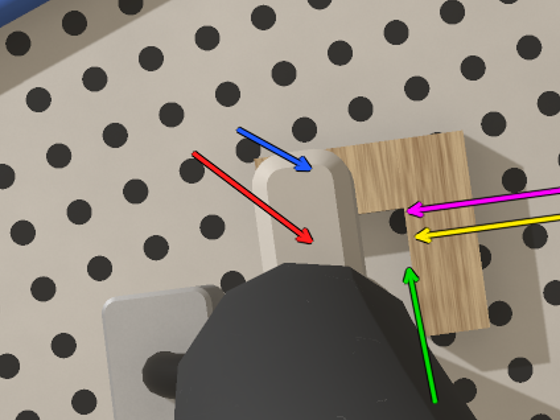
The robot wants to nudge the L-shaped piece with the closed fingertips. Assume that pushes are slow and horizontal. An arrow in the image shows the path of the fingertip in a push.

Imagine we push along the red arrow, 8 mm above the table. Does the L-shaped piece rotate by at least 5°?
Yes.
